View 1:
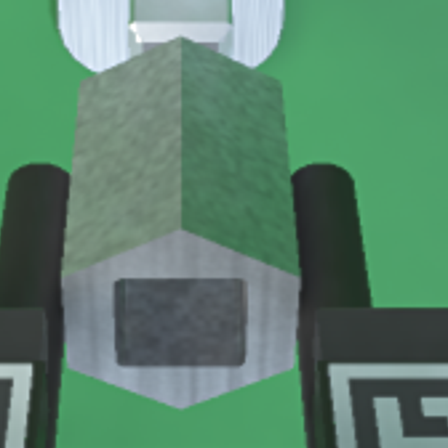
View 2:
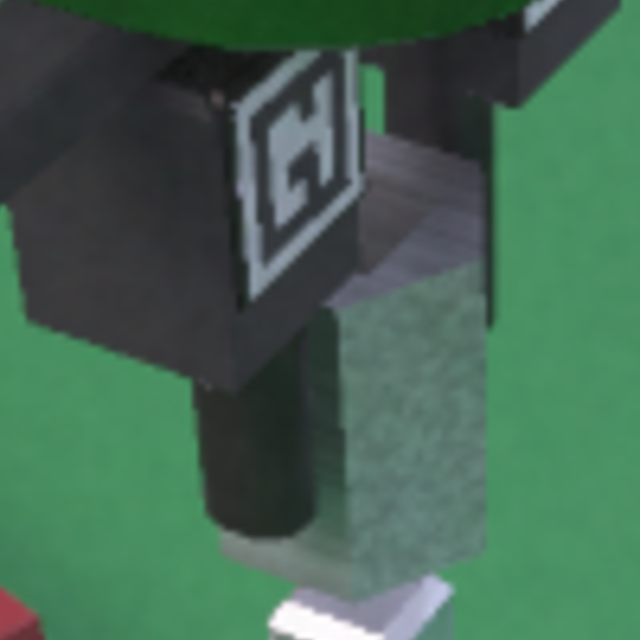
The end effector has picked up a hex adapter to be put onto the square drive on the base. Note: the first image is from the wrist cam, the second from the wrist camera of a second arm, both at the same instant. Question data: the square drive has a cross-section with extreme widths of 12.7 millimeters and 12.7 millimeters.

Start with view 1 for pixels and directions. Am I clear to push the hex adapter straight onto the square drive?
Yes. It's lined up and straight, so slide it straight on.
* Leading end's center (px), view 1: x=180, y=123
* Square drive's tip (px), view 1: x=180, y=72
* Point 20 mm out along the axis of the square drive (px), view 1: x=180, y=186
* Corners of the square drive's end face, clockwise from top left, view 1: x=136, y=38, x=224, y=38, x=223, y=105, x=138, y=105
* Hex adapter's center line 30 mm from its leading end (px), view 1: x=180, y=323
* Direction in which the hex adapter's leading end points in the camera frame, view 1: [0.00, -0.58, 0.82]
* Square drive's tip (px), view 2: x=360, y=590
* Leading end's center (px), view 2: x=355, y=508
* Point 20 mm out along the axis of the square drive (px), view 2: x=350, y=410
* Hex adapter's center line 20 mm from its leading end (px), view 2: x=345, y=317
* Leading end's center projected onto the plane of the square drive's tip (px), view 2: x=360, y=590
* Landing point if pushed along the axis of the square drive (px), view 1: x=180, y=72
